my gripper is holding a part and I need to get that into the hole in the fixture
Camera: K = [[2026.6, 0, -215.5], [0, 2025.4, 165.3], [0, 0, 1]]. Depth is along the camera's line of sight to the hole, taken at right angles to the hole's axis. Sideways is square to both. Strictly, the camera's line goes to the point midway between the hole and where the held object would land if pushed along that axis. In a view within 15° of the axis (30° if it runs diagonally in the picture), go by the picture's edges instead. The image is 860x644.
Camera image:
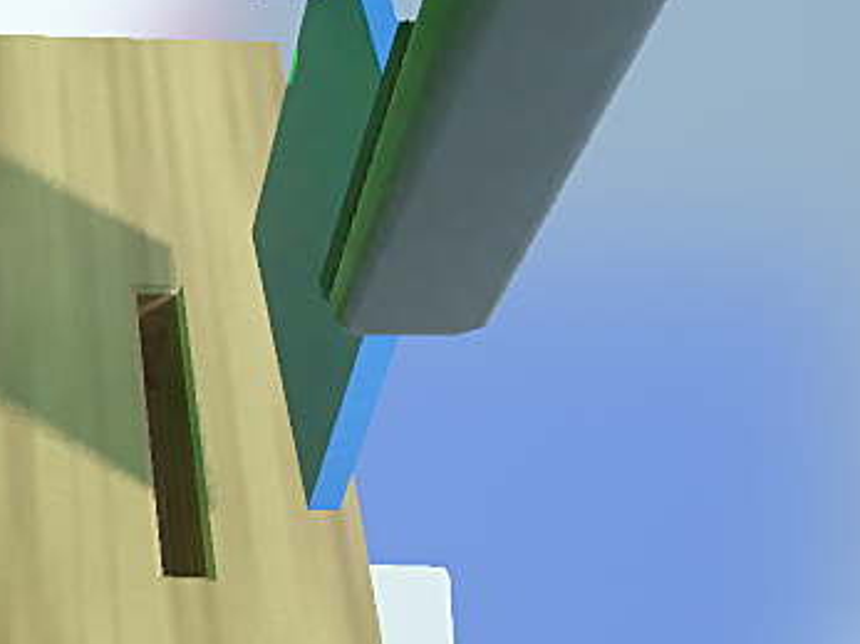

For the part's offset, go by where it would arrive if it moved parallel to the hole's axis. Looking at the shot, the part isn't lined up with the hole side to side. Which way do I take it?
Left

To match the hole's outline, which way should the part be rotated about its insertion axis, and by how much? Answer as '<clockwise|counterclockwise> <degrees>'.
clockwise 2
